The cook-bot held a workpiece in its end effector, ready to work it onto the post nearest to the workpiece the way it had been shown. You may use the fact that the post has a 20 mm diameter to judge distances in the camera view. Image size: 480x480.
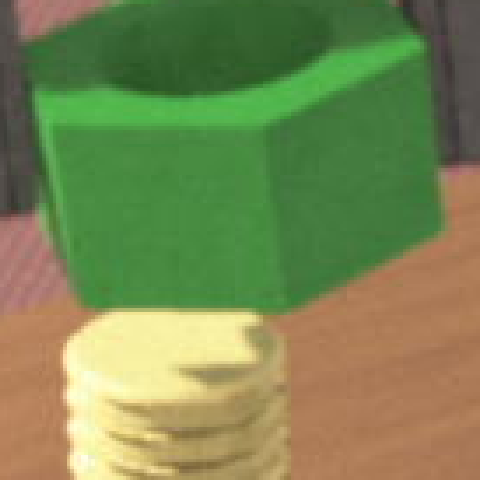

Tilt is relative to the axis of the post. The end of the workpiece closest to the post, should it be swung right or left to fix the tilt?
It should be swung left.
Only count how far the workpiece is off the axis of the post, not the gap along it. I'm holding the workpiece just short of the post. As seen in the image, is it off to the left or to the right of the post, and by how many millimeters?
To the right, 6.1 mm
